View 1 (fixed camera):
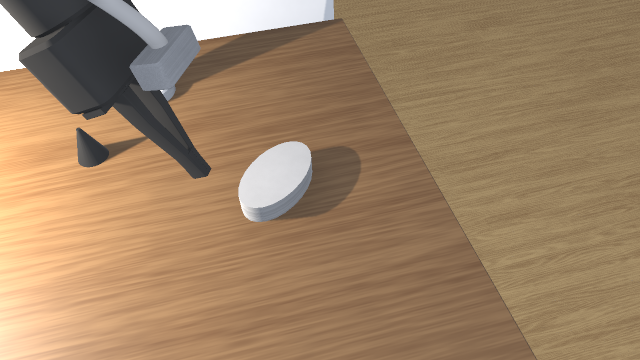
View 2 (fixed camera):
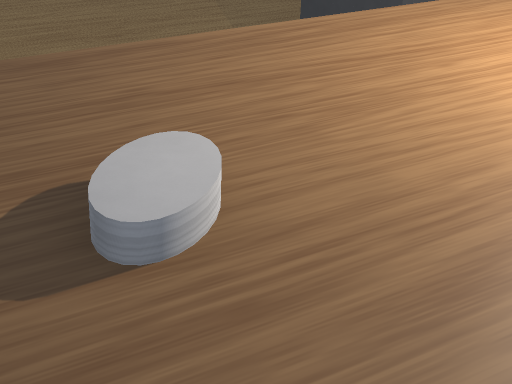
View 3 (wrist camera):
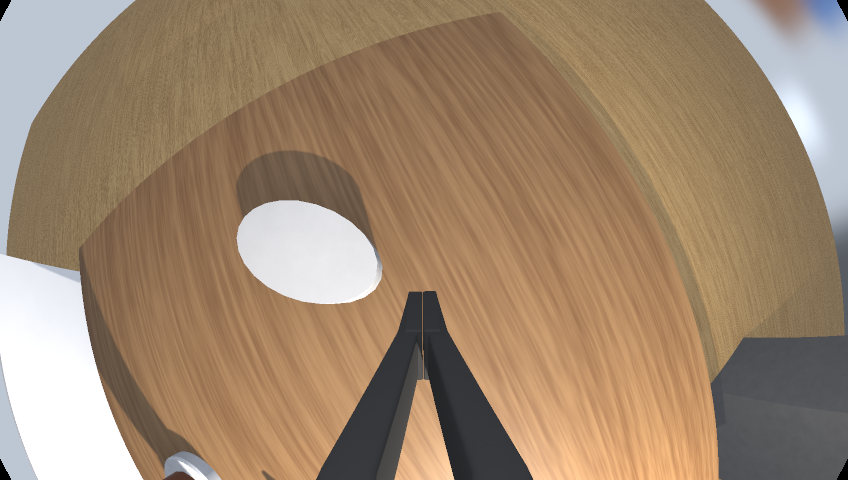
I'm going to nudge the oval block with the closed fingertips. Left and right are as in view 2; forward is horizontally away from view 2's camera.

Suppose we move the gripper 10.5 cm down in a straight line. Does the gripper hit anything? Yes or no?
No
